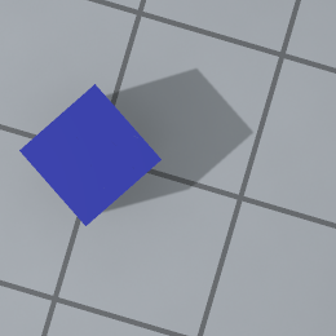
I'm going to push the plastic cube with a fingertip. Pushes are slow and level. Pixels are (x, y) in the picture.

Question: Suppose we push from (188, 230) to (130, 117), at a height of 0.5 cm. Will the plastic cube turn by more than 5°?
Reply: Yes
